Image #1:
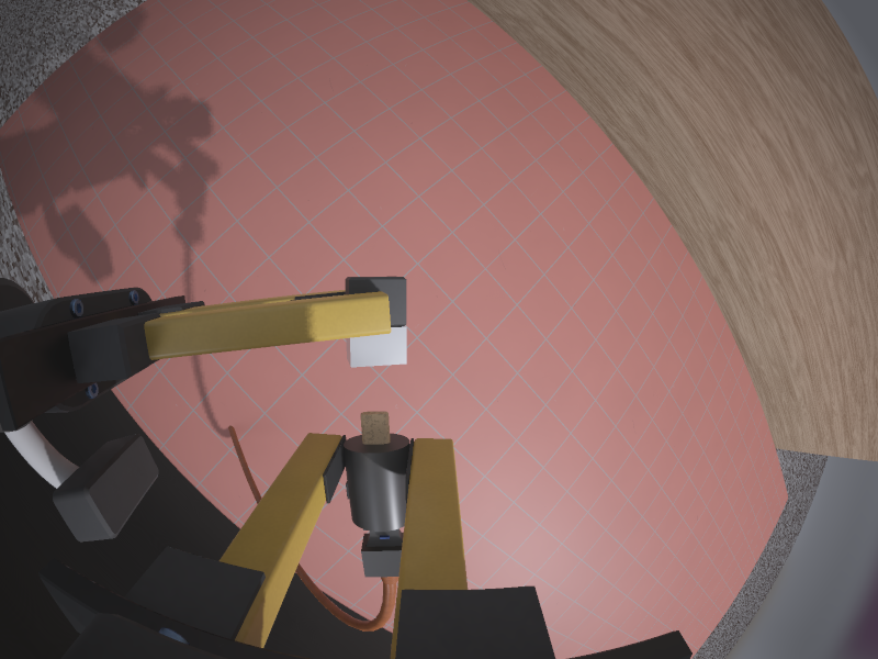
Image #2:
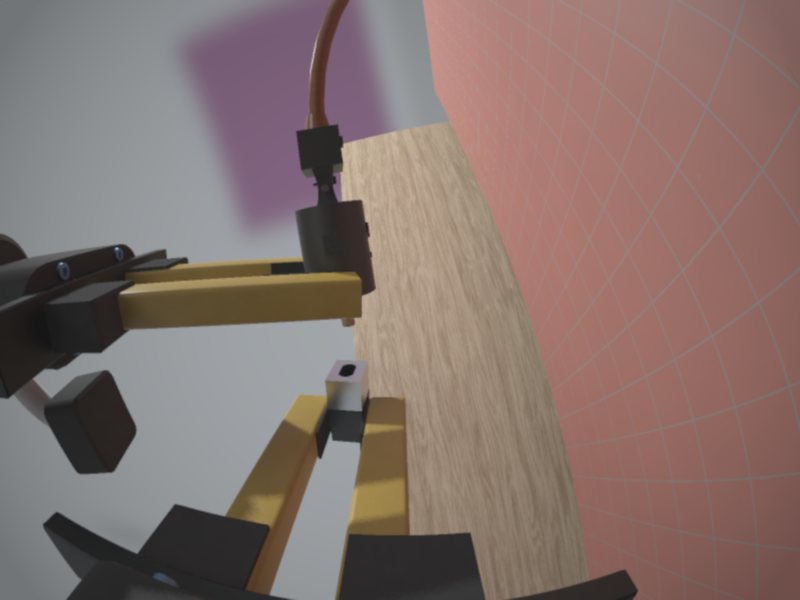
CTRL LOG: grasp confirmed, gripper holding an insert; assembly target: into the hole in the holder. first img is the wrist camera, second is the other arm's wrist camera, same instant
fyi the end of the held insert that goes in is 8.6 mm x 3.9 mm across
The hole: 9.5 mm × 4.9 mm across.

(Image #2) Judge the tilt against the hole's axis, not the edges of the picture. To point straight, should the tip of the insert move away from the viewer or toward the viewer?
away
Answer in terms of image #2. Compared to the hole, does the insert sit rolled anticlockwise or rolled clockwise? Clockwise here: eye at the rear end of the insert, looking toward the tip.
Anticlockwise
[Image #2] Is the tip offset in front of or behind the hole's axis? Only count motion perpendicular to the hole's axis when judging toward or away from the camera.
In front
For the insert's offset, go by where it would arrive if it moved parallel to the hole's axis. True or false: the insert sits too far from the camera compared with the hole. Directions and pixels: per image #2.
False
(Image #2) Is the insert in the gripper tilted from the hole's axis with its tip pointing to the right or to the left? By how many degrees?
Right, 7.6°
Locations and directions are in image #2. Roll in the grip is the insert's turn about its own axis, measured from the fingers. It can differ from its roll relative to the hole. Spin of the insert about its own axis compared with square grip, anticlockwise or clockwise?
Clockwise
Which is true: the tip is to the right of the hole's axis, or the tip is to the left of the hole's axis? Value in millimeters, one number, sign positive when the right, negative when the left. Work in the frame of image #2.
1.3
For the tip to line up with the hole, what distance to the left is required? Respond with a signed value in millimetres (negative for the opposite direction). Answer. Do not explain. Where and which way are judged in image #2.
1.3
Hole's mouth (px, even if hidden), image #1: (375, 361)
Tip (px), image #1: (374, 412)
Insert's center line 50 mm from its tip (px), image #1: (386, 551)
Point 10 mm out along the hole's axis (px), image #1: (376, 394)
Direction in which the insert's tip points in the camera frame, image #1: [-0.04, -1.00, -0.02]
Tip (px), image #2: (348, 323)
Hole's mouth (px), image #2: (347, 370)
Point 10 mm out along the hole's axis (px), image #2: (345, 341)
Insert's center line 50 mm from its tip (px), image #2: (321, 157)
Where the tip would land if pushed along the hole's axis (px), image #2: (351, 371)
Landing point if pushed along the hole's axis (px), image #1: (372, 360)
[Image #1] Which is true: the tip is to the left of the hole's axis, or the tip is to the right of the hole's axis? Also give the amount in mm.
Left, 0.9 mm
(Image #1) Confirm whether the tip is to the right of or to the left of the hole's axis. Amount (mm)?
Left, 0.9 mm
